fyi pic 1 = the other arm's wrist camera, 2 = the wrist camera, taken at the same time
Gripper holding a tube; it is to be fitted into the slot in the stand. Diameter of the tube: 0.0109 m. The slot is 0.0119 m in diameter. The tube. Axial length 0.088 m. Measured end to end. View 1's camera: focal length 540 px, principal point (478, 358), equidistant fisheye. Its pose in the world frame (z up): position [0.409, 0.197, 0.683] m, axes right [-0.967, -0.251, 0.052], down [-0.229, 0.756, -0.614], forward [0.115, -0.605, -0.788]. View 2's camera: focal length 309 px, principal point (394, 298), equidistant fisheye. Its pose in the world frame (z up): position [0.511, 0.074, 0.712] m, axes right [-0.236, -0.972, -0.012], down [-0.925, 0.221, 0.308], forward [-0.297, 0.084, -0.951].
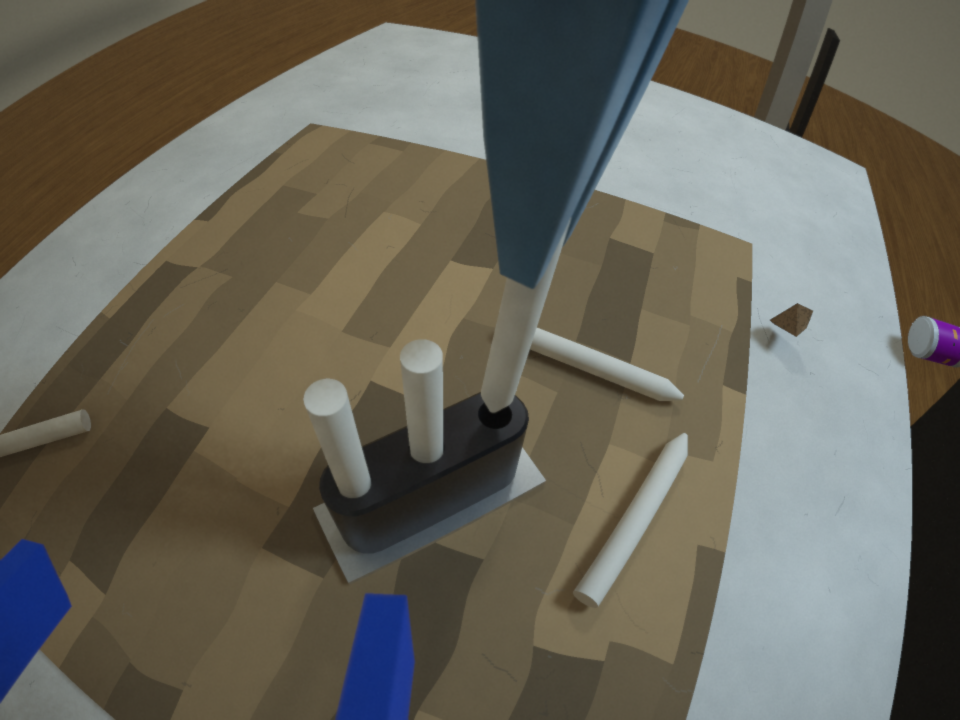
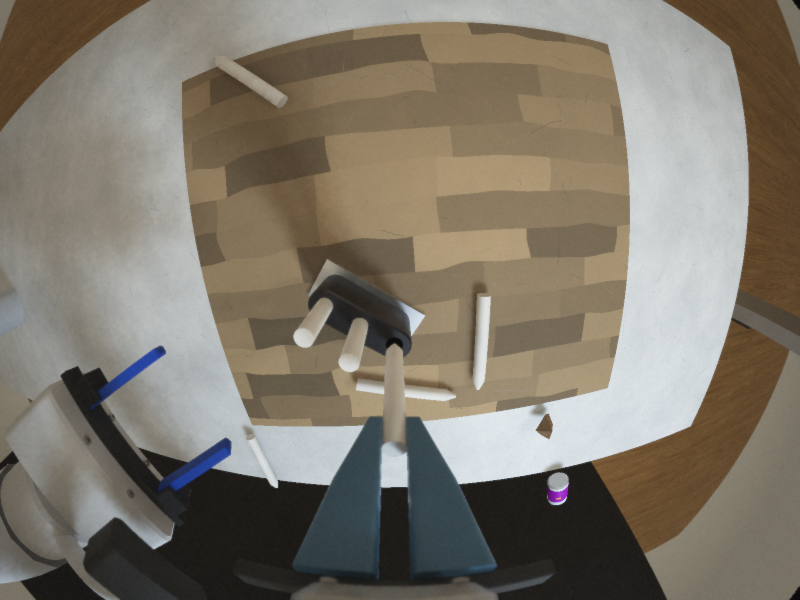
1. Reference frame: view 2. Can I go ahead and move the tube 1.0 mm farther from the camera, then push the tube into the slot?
No. Tilt the tube's back end 4° closer to the camera, pivoting on its tip. Then make that move, and slide it straight in.
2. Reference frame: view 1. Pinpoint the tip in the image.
(493, 409)
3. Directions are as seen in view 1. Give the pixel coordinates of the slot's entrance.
(495, 414)
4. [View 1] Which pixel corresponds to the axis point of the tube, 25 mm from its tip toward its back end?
(504, 366)
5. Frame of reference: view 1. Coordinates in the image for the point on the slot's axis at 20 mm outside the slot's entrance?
(500, 380)
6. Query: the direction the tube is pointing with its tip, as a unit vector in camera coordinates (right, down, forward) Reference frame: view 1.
[-0.12, 0.59, 0.80]
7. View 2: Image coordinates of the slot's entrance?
(394, 345)
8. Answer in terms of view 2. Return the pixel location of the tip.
(394, 345)
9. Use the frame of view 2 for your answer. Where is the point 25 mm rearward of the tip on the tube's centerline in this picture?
(394, 366)
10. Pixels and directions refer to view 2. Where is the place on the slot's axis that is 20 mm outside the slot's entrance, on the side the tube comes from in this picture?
(394, 359)
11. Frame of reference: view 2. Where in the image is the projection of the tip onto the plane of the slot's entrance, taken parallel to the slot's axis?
(394, 343)
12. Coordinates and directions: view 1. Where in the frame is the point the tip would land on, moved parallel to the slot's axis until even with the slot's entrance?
(492, 413)
